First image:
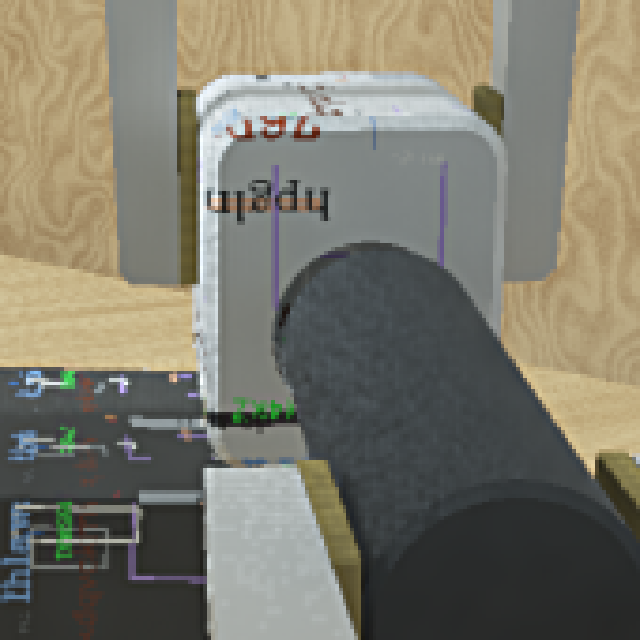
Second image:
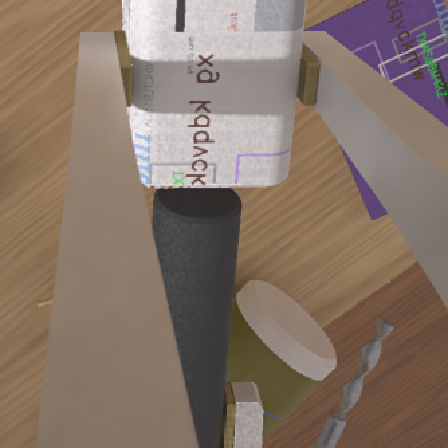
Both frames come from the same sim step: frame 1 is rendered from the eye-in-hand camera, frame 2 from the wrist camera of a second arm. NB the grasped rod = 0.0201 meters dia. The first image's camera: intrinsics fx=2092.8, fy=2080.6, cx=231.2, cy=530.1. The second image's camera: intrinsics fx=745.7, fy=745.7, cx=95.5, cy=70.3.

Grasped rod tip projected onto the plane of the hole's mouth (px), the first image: (366,314)
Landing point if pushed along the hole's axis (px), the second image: (200,142)
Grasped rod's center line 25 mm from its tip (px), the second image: (191,287)
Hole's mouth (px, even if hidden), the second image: (200,137)
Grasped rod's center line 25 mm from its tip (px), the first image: (411,410)
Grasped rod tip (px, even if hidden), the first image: (381,344)
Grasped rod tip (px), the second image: (197,196)
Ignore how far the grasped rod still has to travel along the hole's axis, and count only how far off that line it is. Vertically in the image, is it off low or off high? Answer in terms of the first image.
High
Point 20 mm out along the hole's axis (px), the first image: (390,383)
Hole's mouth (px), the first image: (367,336)
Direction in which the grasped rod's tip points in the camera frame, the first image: [-0.04, -0.32, 0.95]
